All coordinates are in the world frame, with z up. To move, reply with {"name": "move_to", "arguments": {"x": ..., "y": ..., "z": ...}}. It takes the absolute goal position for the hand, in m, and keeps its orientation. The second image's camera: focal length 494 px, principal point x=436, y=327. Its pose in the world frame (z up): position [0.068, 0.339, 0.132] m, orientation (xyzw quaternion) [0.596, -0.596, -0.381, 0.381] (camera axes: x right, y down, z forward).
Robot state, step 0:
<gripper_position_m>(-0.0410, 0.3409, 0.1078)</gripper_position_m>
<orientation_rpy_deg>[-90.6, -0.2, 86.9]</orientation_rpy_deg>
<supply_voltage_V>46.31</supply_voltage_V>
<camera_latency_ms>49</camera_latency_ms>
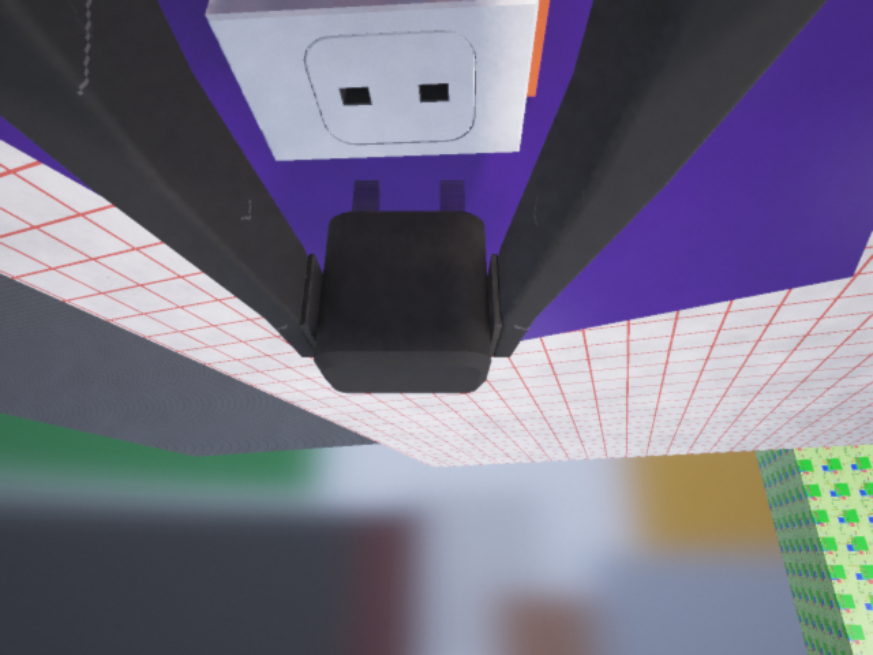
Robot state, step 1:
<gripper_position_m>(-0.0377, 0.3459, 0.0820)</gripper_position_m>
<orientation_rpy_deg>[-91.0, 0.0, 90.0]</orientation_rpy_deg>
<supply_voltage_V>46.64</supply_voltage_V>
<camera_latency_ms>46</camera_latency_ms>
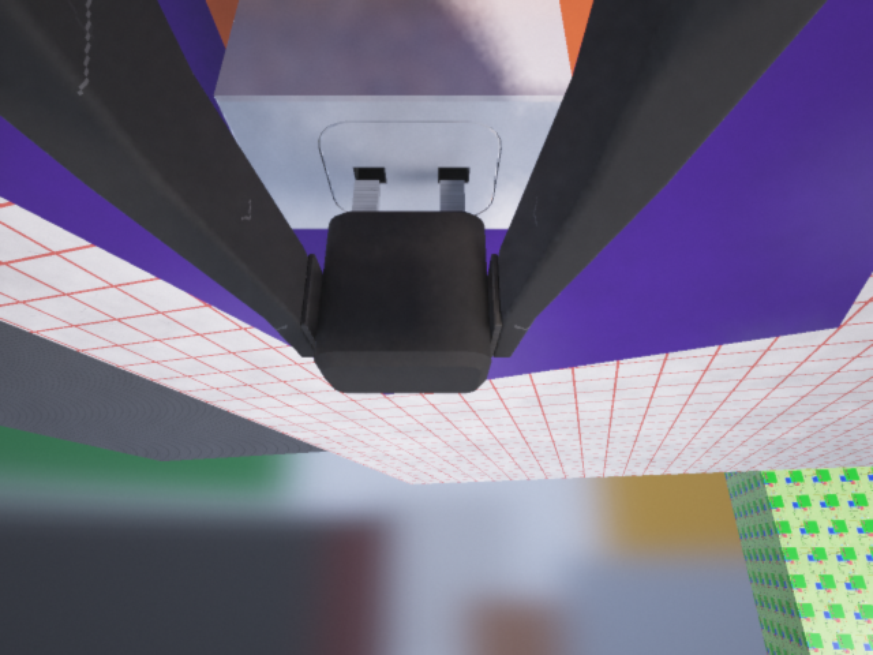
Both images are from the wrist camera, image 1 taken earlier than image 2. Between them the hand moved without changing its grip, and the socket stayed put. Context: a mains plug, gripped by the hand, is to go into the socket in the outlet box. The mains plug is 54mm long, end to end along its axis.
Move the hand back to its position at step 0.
{"name": "move_to", "arguments": {"x": -0.0410, "y": 0.3409, "z": 0.1078}}

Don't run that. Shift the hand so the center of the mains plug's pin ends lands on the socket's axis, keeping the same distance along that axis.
{"name": "move_to", "arguments": {"x": -0.0377, "y": 0.3454, "z": 0.0820}}
